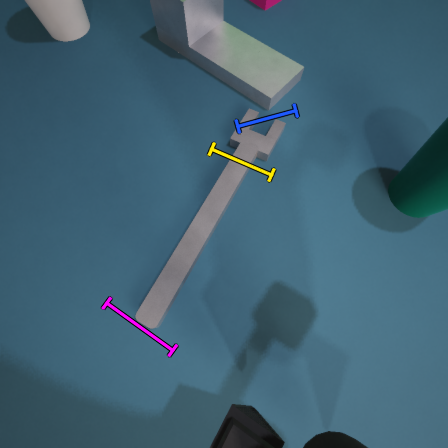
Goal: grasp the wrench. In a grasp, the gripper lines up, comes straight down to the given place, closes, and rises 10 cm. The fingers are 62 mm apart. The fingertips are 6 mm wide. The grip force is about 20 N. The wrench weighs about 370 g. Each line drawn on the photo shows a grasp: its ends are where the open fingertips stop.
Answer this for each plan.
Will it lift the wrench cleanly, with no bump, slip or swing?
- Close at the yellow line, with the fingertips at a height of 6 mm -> Yes
